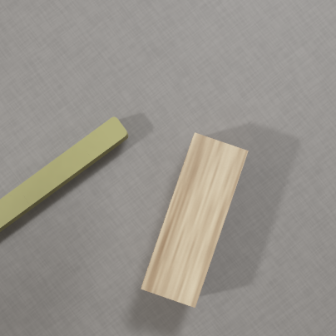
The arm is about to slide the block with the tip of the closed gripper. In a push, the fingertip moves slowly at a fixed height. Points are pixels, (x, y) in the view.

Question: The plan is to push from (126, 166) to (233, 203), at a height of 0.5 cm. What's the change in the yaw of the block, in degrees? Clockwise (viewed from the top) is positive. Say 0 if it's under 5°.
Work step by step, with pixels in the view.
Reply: In the view, it goes mostly right.
The center of mass is at (193, 218).
The push's line passes above the center of mass.
Pushing right, above the center of mass, turns it clockwise.
Answer: 44
